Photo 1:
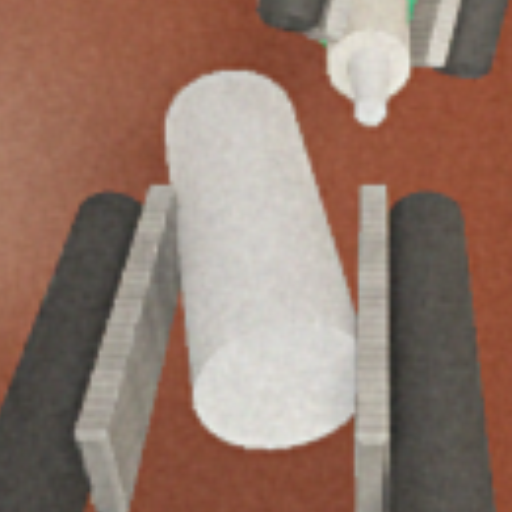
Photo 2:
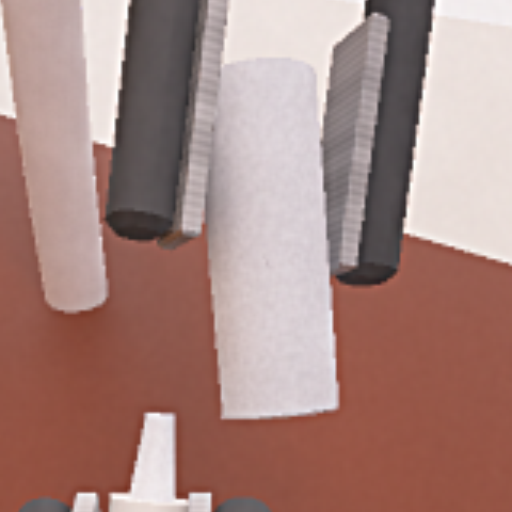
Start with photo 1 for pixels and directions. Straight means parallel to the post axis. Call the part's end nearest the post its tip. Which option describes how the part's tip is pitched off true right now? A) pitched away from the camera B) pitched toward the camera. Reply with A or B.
A

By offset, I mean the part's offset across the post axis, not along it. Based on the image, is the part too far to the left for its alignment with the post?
Yes

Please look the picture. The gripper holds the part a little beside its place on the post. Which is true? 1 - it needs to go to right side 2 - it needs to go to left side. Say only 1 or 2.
1

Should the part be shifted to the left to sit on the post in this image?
No

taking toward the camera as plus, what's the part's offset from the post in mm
-2 mm

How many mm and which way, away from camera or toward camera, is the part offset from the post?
2 mm away from the camera.

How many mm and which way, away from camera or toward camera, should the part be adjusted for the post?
2 mm toward the camera.

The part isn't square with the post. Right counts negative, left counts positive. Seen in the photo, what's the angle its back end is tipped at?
-11.7°

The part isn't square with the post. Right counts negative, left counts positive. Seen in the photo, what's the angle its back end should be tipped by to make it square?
11.7°

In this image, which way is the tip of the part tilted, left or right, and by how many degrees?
Left, 11.7 degrees
